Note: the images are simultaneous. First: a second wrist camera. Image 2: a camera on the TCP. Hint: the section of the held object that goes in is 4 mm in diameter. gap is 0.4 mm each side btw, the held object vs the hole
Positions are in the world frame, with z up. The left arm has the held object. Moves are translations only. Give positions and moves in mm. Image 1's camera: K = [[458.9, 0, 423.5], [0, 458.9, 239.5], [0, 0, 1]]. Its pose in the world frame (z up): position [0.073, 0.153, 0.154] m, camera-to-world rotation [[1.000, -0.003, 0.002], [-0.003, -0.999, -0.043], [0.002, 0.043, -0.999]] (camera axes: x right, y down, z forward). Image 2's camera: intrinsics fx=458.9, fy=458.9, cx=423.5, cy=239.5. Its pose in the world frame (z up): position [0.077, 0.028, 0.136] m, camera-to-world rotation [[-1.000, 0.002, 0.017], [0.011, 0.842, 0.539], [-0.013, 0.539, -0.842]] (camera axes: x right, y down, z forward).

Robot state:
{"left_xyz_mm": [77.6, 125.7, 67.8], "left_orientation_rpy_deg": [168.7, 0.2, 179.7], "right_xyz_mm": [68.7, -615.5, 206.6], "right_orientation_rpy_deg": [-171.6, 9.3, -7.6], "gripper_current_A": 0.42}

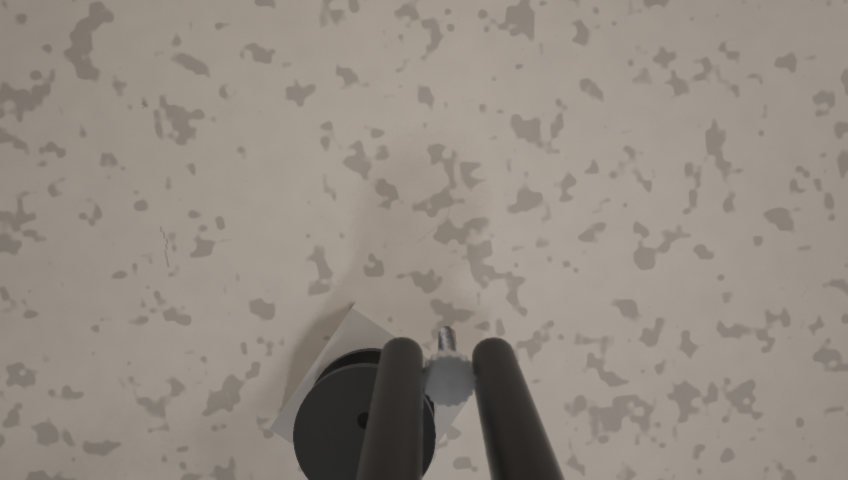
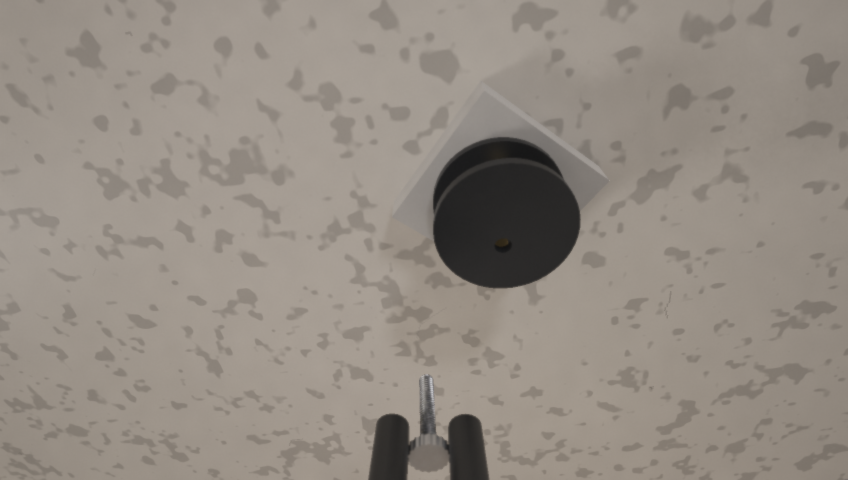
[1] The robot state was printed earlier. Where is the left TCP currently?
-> [77.6, 125.7, 67.8]
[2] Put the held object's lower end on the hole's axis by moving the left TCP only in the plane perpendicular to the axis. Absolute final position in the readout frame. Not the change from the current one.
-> [56.3, 96.1, 67.8]
